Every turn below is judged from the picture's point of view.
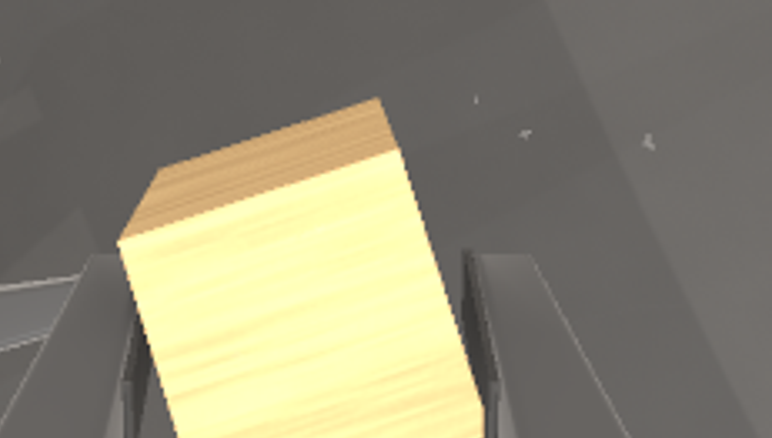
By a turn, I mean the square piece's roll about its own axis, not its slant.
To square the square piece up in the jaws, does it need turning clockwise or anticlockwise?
clockwise
